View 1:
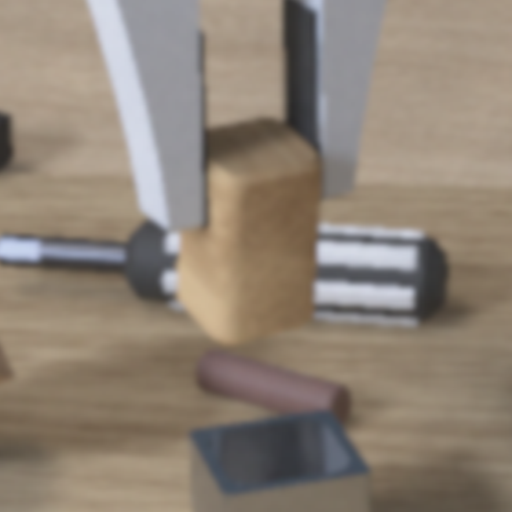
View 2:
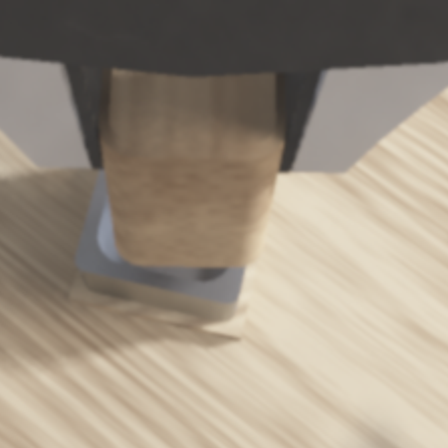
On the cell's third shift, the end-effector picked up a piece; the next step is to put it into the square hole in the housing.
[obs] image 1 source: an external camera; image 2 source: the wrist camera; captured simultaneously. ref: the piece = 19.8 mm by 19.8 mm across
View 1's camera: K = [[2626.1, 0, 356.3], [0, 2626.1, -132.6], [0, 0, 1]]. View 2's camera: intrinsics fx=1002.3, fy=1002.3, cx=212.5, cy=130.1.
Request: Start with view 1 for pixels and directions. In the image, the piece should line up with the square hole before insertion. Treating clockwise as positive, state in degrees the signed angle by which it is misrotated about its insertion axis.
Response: -12°

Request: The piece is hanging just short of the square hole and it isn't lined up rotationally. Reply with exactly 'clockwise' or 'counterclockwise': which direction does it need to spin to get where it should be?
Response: clockwise

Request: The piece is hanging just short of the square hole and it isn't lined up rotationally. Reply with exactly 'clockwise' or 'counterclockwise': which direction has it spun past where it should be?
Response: counterclockwise

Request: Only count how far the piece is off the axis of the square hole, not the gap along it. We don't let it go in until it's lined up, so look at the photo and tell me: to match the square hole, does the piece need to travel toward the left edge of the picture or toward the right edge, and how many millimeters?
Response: Toward the right edge, 5.1 mm

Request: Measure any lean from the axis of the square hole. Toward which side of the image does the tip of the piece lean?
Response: Left

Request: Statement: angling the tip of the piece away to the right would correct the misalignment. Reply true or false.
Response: true

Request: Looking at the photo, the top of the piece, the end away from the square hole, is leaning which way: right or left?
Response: right

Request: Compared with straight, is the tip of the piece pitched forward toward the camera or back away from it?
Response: The tip is pitched back away from the camera.

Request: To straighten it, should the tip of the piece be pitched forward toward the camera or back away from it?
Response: The tip should be pitched forward toward the camera.

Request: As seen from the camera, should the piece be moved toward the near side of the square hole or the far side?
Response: near
